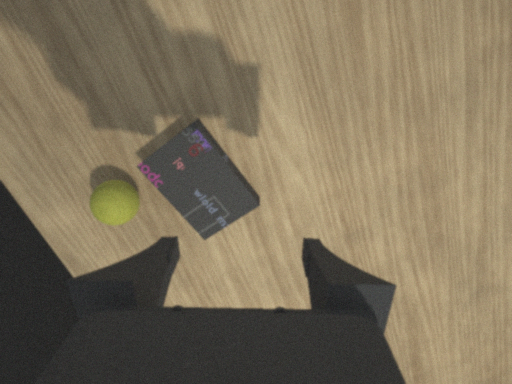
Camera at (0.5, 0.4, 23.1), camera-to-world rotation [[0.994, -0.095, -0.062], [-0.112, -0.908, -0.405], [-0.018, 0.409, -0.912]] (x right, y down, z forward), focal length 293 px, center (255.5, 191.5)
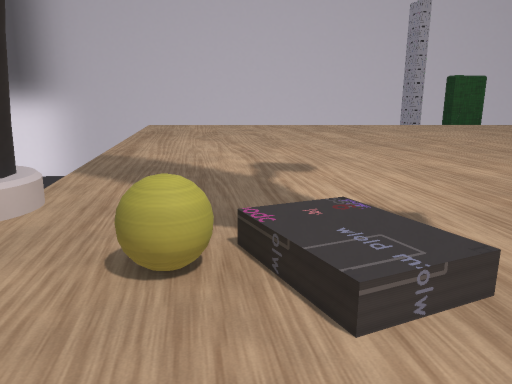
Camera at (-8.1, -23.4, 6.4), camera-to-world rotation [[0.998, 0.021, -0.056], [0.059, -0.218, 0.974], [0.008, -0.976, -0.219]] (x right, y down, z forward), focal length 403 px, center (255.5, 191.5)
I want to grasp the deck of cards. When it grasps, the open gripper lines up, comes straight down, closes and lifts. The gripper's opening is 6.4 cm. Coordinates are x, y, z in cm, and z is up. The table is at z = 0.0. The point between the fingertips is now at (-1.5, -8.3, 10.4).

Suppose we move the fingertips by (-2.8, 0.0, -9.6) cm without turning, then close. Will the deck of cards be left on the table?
Yes

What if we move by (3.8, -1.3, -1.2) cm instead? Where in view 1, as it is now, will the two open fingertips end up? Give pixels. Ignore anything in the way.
(254, 247) and (367, 248)

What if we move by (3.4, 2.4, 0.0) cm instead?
(236, 198) and (370, 199)
